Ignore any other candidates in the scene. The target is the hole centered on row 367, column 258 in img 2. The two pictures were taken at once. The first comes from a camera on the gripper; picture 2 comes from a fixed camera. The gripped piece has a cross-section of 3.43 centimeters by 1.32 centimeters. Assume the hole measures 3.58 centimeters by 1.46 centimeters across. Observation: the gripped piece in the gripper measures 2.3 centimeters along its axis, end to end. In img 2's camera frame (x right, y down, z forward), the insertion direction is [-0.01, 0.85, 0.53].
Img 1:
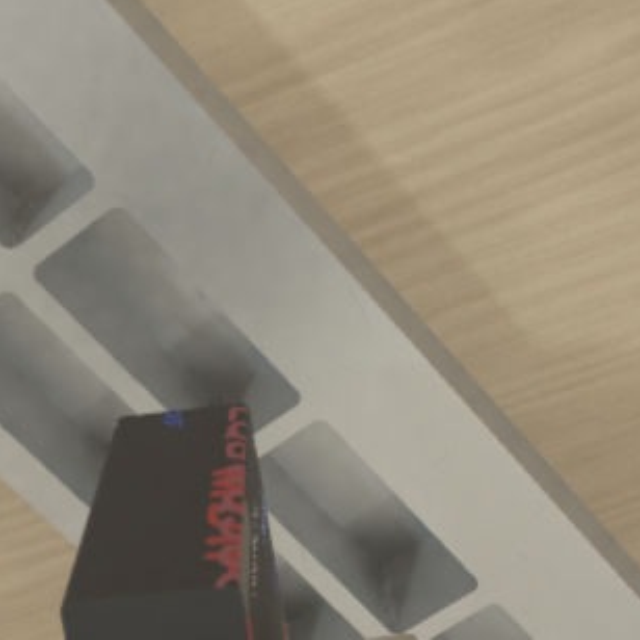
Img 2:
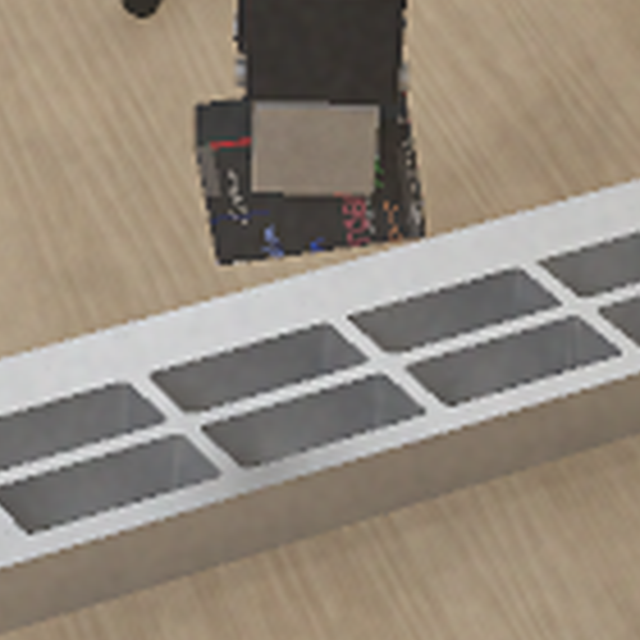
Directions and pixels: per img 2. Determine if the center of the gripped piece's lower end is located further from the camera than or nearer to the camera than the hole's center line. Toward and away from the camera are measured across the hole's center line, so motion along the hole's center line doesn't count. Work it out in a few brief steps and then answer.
Img 2: leading end at (320, 230), hole at (258, 367)
Img 1: leading end at (209, 573), hole at (169, 337)
Let g be the gap along the axis, d the offset away from img 2's camera, and s the offset to the right in img 2
s ≈ 9.2 mm
In img 2 it looks 23.0 mm out along the axis: 0.84 g + 0.54 d = 23.0
In img 1 it looks 5.2 mm across the axis (right is positive): 0.98 d + 0.19 s = 5.2
Solving: g = 25.1 mm, d = 3.5 mm
Answer: Further

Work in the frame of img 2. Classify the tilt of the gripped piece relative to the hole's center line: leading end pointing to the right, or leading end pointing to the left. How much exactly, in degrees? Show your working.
Leading end at (320, 230)
10 mm back along its center line: (311, 179)
If it were straight, that would be at (322, 177)
The difference has a component of 11.1 px to the left
At about 6.14 px/mm, that's 11.1 / 6.14 = 1.8 mm
Its tail end leans asin(1.8 / 10) = 10° that way, so its leading end points to the right
Answer: 10° right

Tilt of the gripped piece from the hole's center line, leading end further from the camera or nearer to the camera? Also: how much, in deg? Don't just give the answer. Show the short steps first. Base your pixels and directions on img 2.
If it were straight, the gripped piece would be seen about 59° from end-on
It's seen about 57° from end-on
Its tail end leans 59 - 57 = 2° nearer to the camera, so its leading end points further from the camera
Answer: 2° further

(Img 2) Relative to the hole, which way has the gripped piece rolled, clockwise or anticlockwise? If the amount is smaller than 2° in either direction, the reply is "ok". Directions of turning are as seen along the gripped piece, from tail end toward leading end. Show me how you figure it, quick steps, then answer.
Across its leading end, its midline runs from (216, 244) to (423, 215)
Matched to the hole, that would run from (230, 271) to (407, 189)
So it's rolled about 30° clockwise
Answer: Clockwise
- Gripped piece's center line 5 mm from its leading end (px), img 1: (206, 613)
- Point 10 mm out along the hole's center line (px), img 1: (166, 393)
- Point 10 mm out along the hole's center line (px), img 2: (260, 317)
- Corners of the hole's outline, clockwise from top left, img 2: (144, 374), (327, 321), (373, 361), (187, 416)
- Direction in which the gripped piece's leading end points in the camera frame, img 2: [0.18, 0.81, 0.55]
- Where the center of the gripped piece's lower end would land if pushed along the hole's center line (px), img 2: (314, 358)
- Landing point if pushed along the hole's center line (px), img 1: (207, 396)

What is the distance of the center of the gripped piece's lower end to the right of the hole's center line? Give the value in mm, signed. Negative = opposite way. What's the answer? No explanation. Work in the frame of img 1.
4.9

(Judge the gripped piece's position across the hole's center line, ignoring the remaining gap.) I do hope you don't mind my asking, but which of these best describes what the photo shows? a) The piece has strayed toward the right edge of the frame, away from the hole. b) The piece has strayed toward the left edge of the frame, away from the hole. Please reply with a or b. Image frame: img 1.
a
